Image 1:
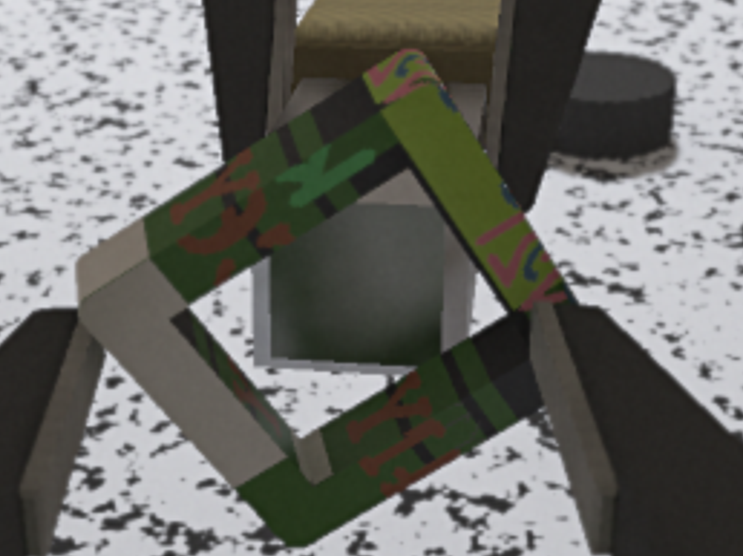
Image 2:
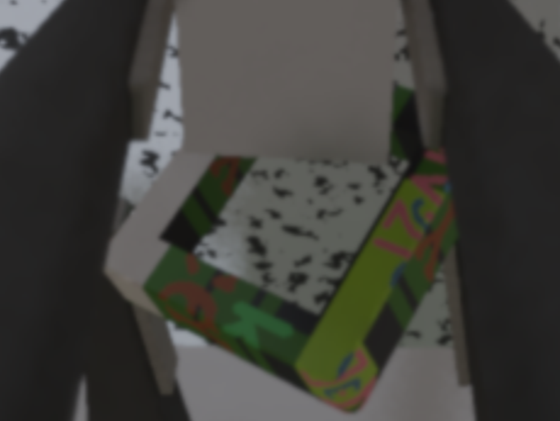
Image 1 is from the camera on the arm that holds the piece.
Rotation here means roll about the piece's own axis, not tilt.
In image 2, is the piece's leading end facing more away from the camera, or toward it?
Toward
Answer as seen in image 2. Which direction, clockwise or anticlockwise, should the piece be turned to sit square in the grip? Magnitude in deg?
31.1° anticlockwise
